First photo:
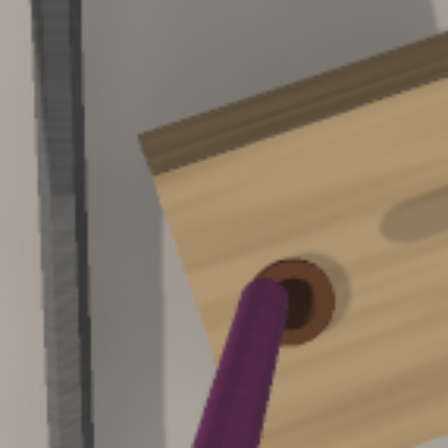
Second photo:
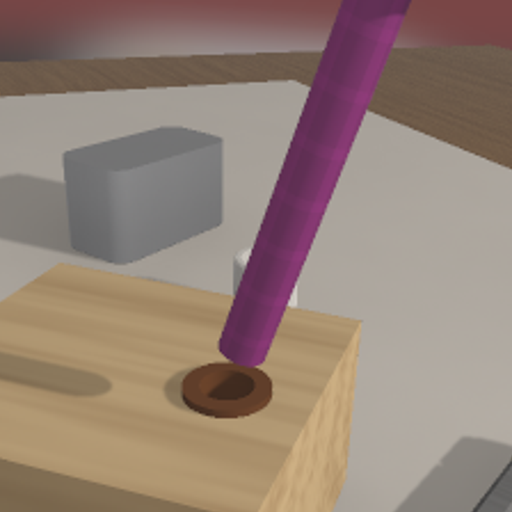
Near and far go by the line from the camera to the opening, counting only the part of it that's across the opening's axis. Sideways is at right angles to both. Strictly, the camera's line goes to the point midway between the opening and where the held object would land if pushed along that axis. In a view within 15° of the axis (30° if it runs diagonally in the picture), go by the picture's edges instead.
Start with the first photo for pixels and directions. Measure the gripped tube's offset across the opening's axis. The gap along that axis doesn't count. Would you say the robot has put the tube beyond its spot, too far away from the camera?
No
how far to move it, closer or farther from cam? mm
farther, 6.2 mm
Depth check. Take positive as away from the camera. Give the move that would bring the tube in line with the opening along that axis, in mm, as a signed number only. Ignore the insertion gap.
+6.2
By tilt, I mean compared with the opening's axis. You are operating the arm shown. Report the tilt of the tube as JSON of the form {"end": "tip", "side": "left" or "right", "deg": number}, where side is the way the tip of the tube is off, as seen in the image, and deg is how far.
{"end": "tip", "side": "right", "deg": 17}
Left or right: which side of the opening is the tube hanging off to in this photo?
left
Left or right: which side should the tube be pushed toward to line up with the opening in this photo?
right
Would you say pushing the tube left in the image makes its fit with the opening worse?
Yes
